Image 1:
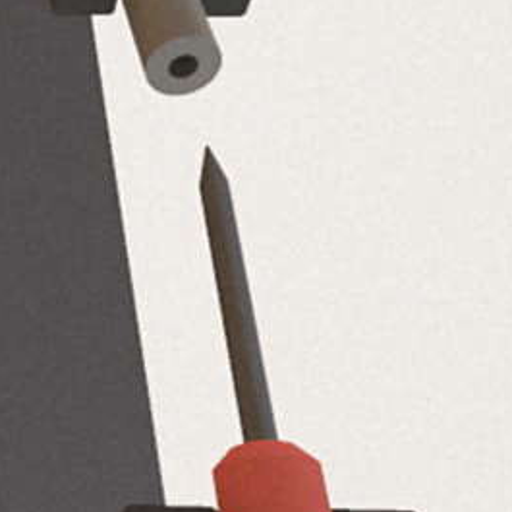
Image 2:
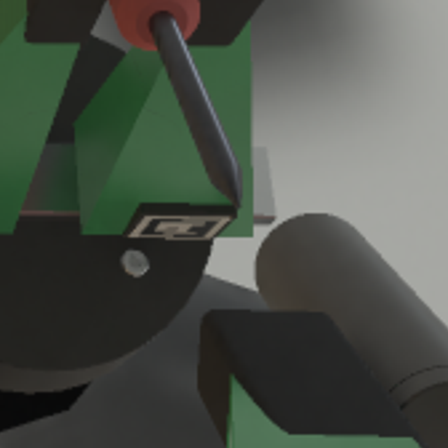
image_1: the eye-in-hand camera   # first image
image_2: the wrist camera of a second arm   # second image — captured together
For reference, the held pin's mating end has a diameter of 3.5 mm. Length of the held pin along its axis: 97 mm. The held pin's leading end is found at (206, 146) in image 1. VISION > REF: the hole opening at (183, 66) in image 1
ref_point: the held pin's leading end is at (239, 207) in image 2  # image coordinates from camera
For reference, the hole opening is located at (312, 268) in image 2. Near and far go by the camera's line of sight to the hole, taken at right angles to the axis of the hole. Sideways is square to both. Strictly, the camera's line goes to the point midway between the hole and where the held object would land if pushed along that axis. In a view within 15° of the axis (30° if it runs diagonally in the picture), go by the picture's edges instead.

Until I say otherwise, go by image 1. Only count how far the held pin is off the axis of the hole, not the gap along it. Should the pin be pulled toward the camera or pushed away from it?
pushed
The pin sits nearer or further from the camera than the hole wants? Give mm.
Nearer, 1.9 mm.
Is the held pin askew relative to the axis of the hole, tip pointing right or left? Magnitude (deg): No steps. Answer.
8 degrees right
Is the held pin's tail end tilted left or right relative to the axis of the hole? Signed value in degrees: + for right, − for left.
-8
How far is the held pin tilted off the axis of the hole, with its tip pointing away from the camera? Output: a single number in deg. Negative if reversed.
-14
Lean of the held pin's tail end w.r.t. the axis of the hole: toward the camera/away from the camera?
away
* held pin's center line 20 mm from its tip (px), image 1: (235, 301)
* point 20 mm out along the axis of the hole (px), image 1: (221, 171)
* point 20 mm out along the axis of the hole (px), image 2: (245, 183)
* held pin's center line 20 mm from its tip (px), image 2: (192, 95)
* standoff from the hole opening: 17.2 mm
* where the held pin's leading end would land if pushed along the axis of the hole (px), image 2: (295, 282)
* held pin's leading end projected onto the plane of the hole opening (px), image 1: (175, 58)
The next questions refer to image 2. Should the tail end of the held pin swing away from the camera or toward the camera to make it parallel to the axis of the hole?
away
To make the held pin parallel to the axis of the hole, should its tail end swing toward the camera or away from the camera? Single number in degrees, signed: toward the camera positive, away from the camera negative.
-13
